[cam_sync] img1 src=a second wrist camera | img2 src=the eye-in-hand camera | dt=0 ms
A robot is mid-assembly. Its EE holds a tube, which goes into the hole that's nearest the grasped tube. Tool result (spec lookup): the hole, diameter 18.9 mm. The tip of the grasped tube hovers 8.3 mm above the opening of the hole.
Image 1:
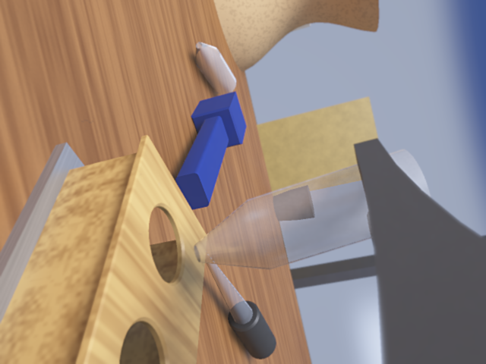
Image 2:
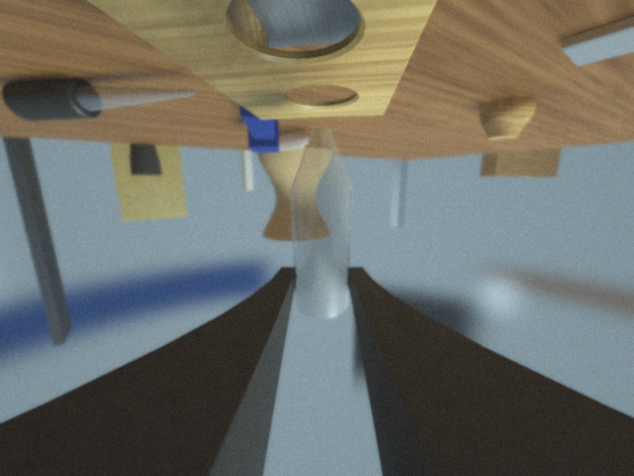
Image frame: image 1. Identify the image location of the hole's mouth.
[168, 243]
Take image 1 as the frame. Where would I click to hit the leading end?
[197, 253]
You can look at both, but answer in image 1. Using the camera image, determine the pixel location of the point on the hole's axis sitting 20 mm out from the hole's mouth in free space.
[247, 227]
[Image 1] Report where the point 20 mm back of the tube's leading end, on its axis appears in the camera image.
[281, 227]
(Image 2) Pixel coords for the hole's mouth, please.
[320, 98]
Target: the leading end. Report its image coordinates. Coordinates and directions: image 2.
[321, 128]
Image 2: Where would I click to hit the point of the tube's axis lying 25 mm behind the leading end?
[321, 225]
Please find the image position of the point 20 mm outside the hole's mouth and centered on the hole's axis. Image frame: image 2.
[320, 178]
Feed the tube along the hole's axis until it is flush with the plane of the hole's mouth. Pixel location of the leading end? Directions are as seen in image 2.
[321, 91]
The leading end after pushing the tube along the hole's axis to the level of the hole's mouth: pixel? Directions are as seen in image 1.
[163, 260]
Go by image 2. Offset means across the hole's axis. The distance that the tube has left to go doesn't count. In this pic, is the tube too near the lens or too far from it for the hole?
Too near
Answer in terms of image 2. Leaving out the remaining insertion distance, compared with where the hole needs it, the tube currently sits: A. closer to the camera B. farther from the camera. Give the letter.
A
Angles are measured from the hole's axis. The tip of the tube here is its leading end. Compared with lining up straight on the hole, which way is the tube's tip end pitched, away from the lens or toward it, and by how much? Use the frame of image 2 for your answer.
Toward the lens, 9.3°
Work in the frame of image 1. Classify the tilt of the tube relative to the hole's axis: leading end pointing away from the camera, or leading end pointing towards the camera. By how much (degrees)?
6.7° towards
